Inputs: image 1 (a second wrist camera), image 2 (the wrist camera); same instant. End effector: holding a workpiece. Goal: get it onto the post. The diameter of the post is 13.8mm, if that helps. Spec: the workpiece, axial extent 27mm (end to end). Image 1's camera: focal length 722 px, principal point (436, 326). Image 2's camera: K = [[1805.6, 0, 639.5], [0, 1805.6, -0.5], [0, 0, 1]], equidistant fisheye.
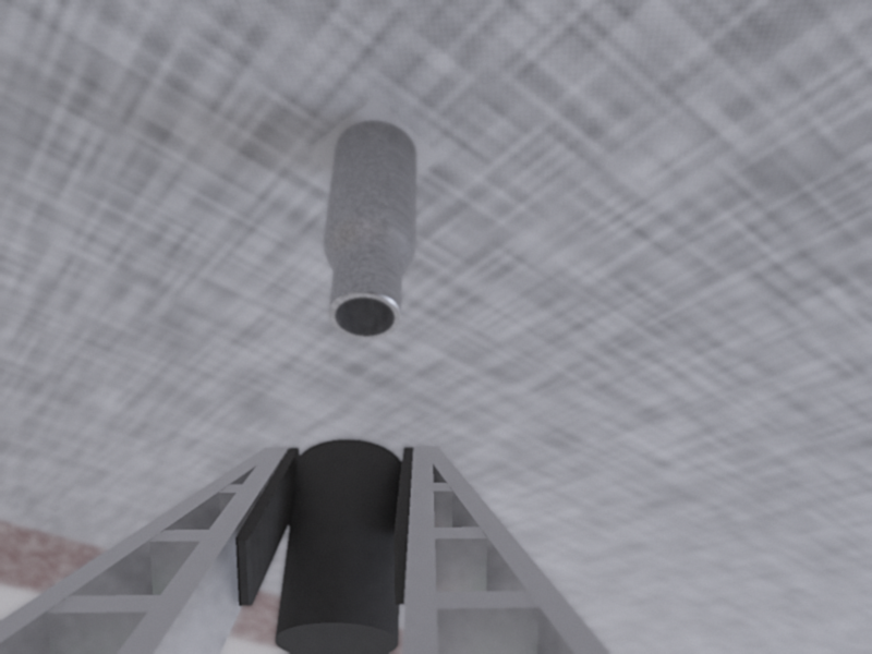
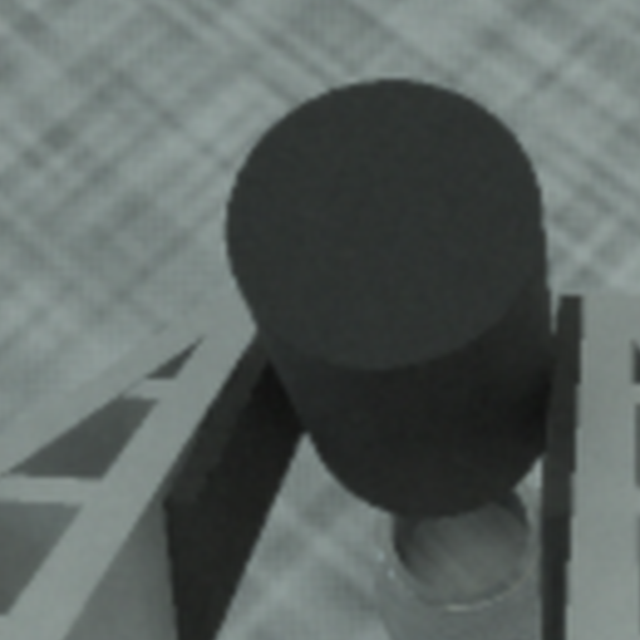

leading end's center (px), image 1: (350, 465)
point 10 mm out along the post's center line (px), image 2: (448, 492)
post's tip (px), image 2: (459, 527)
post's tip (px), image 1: (364, 317)
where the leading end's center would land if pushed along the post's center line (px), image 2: (468, 527)

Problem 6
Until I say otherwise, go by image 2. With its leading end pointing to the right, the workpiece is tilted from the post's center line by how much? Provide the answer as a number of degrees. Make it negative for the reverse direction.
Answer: 0
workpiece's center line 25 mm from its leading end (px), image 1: (338, 626)
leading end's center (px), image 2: (431, 398)
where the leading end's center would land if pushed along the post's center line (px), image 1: (361, 317)
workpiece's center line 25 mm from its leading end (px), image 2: (387, 236)
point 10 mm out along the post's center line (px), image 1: (362, 359)
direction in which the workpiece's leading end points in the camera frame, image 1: [-0.01, -0.76, 0.64]

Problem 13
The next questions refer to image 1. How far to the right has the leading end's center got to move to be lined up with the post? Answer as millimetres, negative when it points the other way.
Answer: 0.7

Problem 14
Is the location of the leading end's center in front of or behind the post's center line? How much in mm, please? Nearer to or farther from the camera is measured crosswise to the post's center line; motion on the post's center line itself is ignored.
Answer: behind, 0.1 mm
